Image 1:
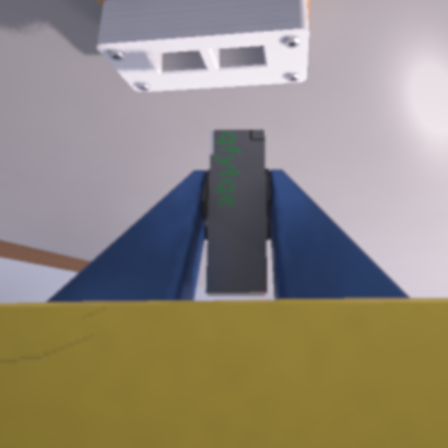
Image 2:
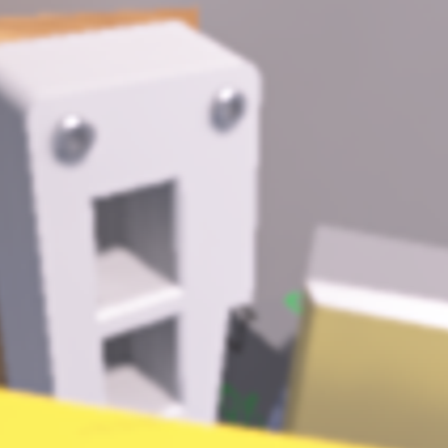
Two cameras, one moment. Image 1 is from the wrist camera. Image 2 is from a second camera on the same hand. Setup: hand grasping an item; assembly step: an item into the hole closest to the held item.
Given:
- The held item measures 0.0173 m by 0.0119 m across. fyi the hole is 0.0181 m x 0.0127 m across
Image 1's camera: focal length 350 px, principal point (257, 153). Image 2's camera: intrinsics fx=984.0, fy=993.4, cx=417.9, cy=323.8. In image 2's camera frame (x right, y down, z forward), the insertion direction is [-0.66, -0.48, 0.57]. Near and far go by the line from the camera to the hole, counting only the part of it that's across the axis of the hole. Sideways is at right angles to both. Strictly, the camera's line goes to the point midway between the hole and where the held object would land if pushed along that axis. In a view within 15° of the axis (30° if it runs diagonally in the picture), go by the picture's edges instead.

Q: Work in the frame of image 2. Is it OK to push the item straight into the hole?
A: No. Twist the item 6° anticlockwise, as seen from its back end. Then push it straight in.

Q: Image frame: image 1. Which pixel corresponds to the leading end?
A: (238, 134)

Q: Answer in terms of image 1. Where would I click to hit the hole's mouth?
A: (239, 58)

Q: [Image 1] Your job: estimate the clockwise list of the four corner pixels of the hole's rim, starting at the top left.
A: (211, 50), (262, 46), (265, 66), (218, 69)

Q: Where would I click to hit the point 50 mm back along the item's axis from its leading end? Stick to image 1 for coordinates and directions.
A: (237, 294)

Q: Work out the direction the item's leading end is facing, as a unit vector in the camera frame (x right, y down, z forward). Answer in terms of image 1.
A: [-0.01, -0.95, 0.31]

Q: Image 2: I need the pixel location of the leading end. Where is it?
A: (257, 354)

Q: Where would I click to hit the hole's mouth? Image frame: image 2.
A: (139, 248)

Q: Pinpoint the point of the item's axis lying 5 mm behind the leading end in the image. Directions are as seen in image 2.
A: (280, 375)

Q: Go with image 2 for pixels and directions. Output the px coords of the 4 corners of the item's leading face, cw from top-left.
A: (230, 309), (298, 293), (281, 395), (216, 415)

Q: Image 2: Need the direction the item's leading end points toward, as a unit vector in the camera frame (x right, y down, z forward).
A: [-0.66, -0.48, 0.57]

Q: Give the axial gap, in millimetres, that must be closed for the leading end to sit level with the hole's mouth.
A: 30 mm

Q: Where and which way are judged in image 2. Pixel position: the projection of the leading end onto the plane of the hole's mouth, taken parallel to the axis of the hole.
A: (139, 249)

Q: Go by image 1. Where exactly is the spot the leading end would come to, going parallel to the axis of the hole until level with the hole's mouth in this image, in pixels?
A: (239, 58)
